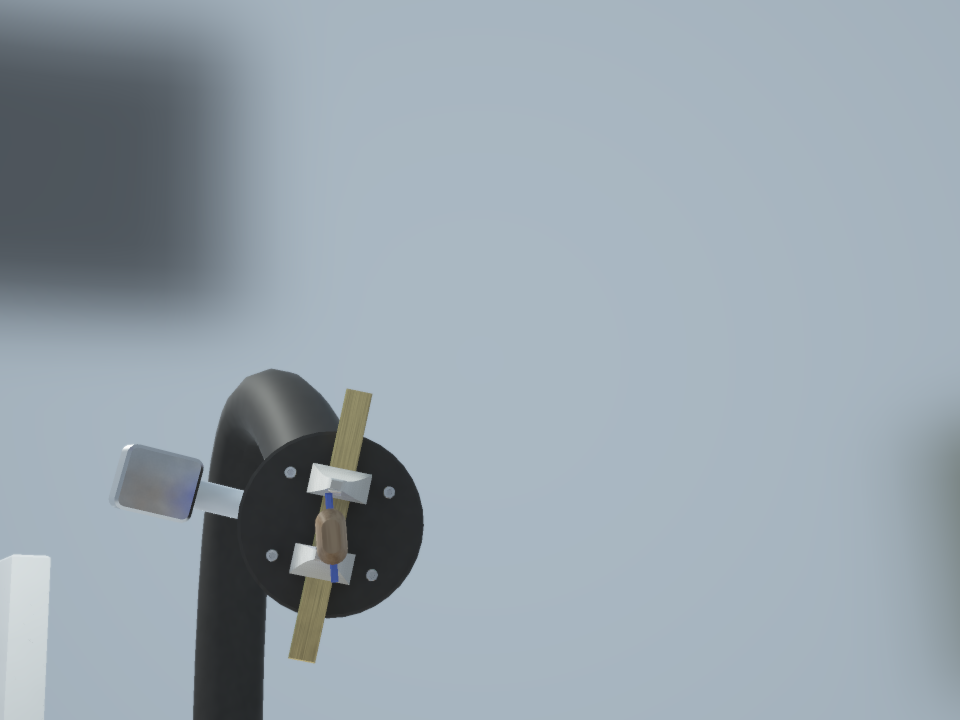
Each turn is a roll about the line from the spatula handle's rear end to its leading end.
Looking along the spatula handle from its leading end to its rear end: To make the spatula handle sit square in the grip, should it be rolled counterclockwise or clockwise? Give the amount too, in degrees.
clockwise, 16°
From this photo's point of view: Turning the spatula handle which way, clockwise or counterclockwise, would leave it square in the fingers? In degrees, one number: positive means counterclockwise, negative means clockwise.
-16
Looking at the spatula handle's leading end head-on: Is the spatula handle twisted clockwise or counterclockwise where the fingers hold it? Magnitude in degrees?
counterclockwise, 16°
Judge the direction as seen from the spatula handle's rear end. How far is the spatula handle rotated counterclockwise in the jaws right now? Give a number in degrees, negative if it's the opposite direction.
-16
